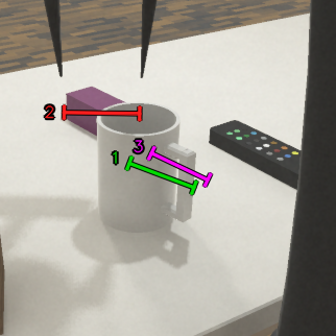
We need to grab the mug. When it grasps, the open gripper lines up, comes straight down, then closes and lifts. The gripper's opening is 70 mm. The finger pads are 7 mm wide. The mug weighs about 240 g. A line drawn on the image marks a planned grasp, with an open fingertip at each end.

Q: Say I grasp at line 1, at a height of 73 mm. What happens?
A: A finger hits the mug on the way in.
